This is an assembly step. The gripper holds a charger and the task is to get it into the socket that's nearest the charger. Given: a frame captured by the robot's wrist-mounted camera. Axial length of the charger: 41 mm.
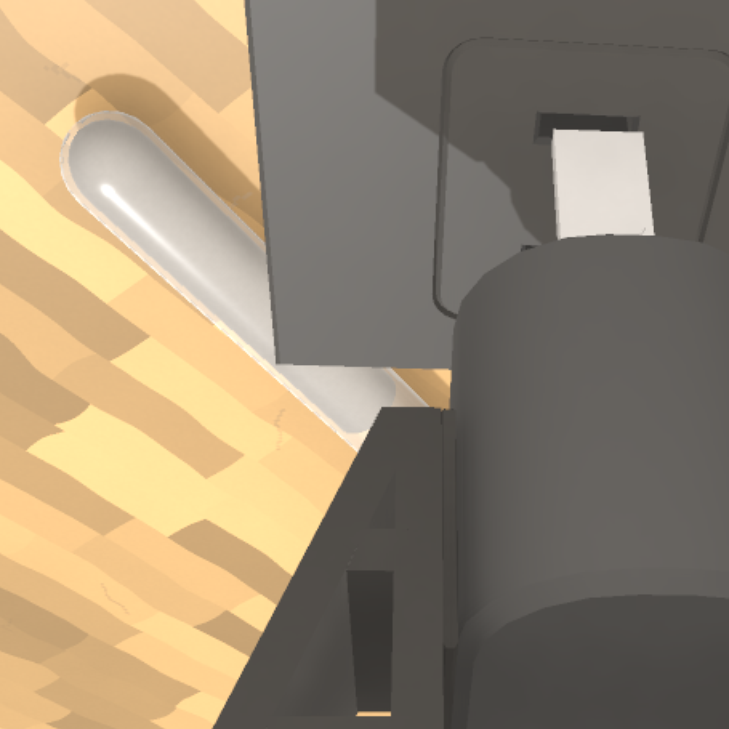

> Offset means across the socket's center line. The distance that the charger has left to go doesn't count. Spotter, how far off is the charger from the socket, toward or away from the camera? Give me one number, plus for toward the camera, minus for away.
+3.1 mm
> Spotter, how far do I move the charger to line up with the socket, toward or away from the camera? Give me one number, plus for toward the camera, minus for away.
-3.1 mm
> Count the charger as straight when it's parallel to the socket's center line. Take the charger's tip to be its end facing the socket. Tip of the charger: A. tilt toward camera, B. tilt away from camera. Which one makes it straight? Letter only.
B
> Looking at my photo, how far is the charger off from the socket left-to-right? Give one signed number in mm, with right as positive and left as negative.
+0.7 mm
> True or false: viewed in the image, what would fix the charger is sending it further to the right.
False
